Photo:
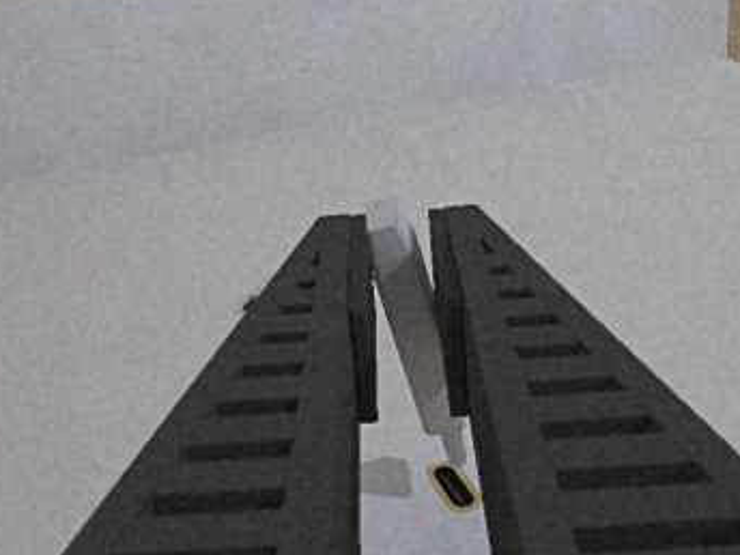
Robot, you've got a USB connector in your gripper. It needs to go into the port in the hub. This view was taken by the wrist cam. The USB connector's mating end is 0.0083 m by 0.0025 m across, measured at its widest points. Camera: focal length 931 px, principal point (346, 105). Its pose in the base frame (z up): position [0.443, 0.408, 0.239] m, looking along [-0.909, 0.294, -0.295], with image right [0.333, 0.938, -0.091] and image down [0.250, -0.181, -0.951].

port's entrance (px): (453, 486)
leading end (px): (456, 446)
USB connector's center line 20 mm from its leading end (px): (418, 328)
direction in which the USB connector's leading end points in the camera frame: [0.29, 0.90, 0.33]
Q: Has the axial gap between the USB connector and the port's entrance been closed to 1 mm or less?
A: no
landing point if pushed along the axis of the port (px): (458, 487)
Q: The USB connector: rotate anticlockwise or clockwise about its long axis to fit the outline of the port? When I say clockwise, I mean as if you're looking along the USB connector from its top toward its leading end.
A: anticlockwise
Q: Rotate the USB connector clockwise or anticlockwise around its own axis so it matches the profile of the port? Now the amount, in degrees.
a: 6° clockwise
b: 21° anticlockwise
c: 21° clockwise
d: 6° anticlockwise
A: b
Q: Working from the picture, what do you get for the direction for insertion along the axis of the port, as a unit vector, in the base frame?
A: [0.00, 0.00, -1.00]
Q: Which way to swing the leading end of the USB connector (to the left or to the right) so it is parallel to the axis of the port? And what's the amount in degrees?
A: 11° left
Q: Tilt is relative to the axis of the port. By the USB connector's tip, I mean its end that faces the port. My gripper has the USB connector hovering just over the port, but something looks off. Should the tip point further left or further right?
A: Further left.
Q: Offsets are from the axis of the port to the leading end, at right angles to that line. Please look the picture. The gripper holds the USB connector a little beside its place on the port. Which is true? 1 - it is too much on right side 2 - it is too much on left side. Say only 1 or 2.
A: 1
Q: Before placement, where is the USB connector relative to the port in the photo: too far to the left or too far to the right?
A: It's too far to the right.
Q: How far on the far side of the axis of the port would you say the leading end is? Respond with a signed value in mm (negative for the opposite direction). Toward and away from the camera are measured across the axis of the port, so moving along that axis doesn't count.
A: 0
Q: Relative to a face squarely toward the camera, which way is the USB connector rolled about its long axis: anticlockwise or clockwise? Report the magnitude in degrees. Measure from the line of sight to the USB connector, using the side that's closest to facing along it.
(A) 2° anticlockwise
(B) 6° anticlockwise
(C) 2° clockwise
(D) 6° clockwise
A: D
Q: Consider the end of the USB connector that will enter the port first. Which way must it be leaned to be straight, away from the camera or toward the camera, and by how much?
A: Toward the camera, 4°
